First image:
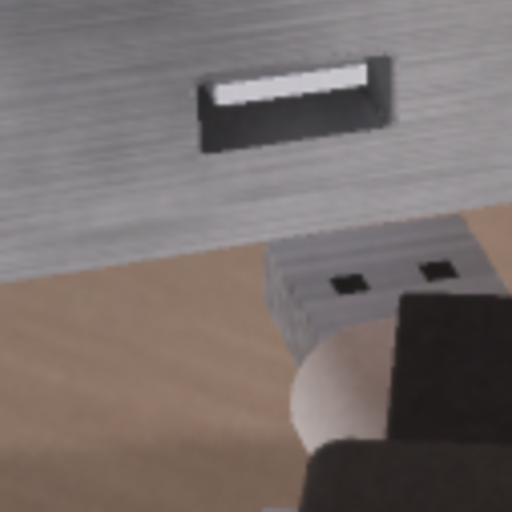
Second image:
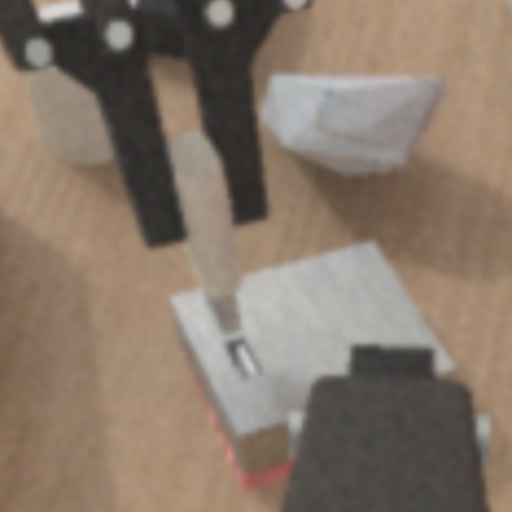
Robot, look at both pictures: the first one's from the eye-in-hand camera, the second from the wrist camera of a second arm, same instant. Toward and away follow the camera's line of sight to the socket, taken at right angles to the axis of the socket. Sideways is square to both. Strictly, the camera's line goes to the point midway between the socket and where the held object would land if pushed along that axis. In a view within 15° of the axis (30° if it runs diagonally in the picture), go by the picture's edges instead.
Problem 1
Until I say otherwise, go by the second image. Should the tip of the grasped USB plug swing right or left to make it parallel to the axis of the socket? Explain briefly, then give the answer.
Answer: Tip at x=224, y=316
30 mm back along its center line: x=203, y=204
If it were straight, that would be at x=211, y=204
The difference has a component of 8.6 px left
At about 4.95 px/mm, that's 8.6 / 4.95 = 1.7 mm
Its tail end leans asin(1.7 / 30) = 3° that way, so its tip points right
Answer: left

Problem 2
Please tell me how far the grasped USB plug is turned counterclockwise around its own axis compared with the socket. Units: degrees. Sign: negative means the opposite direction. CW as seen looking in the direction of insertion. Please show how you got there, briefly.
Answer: Across its tip, its midline runs from x=214, y=319 to x=233, y=313
Matched to the socket, that would run from x=214, y=319 to x=233, y=313
So it's rolled about 0°
Answer: 0

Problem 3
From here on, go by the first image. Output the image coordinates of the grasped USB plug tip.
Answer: x=362, y=257

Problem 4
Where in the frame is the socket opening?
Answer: x=296, y=104

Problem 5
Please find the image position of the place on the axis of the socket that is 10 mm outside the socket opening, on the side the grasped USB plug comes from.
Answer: x=349, y=180

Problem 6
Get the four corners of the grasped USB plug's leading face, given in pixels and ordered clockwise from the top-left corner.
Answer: x=263, y=239, x=461, y=210, x=457, y=275, x=263, y=304

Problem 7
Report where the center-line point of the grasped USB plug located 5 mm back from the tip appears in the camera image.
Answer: x=389, y=304

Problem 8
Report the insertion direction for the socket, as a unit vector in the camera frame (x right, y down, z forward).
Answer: [-0.35, -0.58, 0.73]

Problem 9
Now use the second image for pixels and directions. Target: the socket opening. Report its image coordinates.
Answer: x=242, y=357

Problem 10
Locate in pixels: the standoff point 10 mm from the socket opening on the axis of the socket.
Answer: x=239, y=325

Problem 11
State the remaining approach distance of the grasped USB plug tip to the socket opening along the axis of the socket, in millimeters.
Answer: 13.4 mm

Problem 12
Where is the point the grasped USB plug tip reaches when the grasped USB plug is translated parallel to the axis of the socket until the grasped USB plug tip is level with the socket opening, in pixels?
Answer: x=229, y=360

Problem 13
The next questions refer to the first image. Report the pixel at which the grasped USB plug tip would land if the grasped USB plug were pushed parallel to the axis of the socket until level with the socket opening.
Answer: x=291, y=152

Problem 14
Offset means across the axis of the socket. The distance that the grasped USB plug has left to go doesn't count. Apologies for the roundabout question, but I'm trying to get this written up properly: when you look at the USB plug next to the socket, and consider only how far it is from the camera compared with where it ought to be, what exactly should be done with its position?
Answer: Move it closer to the camera
